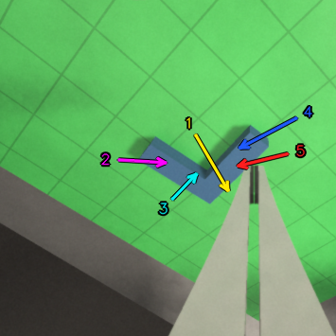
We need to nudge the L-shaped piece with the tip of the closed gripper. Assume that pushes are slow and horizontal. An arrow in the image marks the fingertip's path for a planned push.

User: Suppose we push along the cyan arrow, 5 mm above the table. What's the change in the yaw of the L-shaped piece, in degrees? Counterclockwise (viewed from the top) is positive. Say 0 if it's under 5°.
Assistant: 0
